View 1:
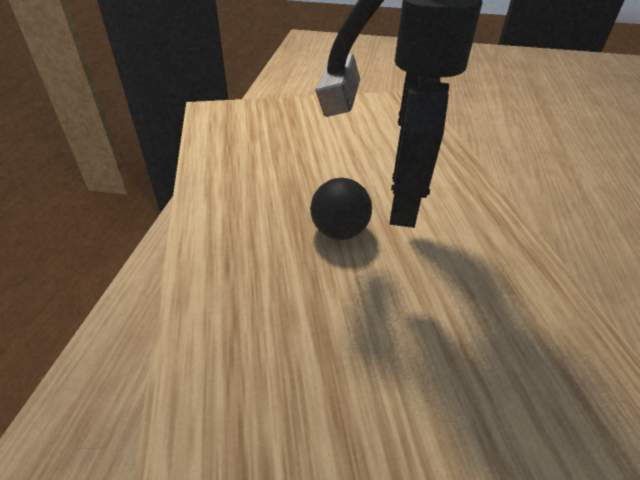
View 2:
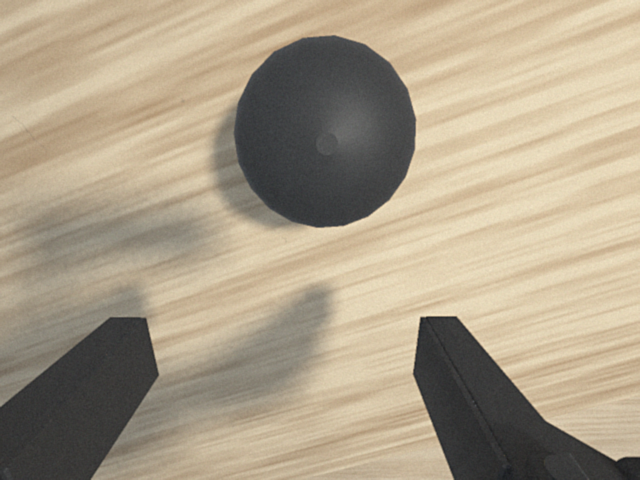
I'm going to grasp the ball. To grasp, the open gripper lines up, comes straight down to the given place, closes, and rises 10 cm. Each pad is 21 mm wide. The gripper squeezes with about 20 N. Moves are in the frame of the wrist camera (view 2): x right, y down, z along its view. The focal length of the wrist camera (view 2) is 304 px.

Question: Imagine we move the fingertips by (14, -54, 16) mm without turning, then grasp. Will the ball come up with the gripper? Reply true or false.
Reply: true

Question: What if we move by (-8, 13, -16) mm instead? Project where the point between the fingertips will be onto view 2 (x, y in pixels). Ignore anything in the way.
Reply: (244, 421)

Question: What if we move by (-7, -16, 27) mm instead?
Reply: (274, 279)

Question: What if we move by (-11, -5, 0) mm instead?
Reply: (247, 328)

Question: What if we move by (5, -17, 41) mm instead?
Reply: (306, 273)
